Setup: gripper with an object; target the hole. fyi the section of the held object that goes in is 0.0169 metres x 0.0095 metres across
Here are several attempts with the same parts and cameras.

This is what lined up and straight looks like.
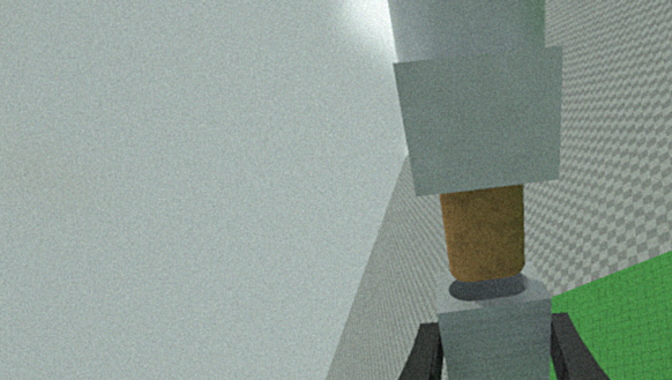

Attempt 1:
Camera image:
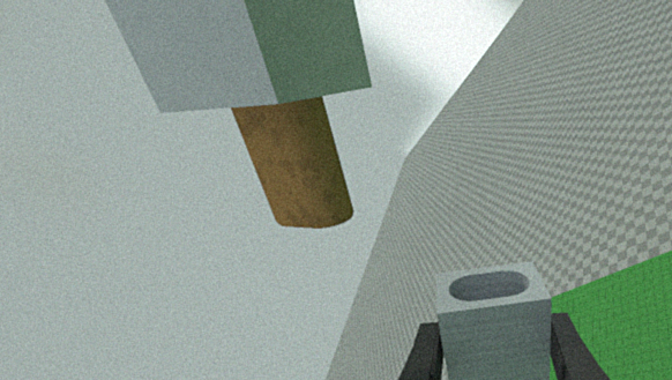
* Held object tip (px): (315, 218)

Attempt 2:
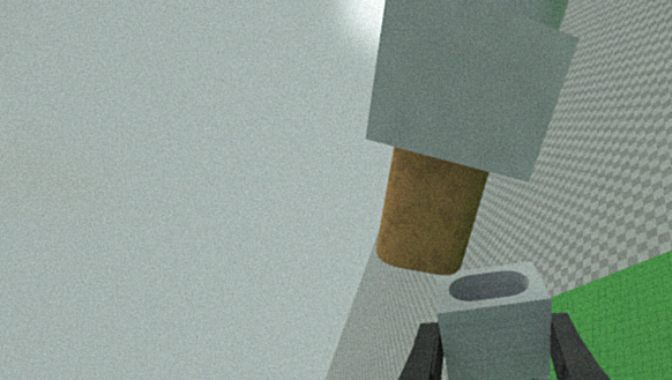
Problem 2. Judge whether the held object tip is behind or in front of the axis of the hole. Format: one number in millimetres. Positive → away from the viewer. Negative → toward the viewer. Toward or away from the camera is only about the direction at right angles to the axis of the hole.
-6.4
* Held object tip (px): (418, 260)

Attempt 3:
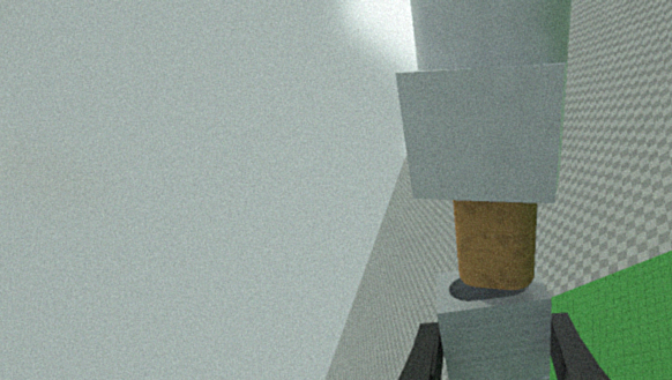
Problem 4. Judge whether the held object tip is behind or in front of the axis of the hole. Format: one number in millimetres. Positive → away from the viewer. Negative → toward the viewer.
-1.2
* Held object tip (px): (496, 277)

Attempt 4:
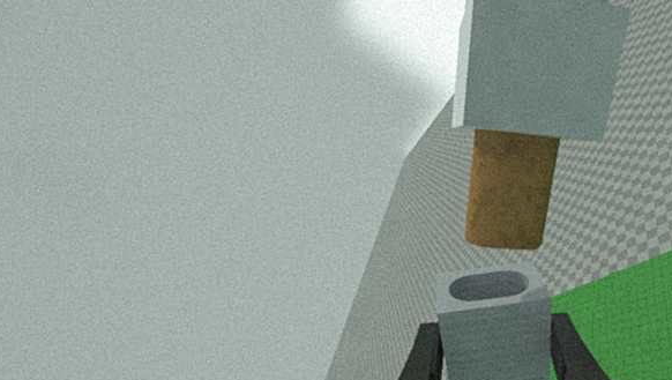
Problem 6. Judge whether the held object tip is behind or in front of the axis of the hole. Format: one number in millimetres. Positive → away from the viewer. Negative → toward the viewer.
0.2
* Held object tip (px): (502, 243)

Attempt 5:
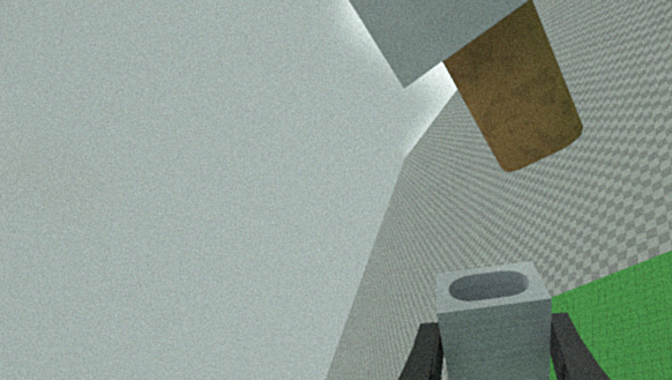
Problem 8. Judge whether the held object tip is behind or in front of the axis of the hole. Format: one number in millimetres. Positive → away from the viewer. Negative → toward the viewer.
2.0
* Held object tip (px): (541, 150)

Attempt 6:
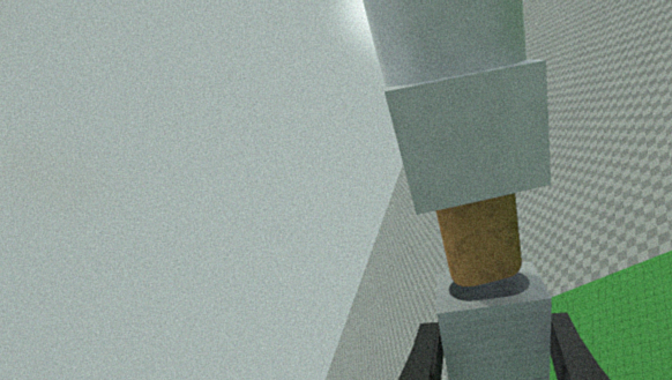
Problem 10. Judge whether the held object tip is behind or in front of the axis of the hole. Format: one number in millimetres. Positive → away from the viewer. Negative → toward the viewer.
2.3
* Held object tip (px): (486, 271)

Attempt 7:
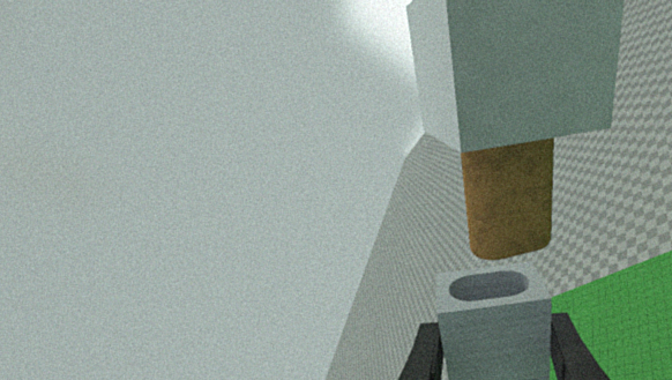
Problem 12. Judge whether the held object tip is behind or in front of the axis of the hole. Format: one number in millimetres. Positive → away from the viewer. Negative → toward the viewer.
-4.6
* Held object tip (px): (511, 245)
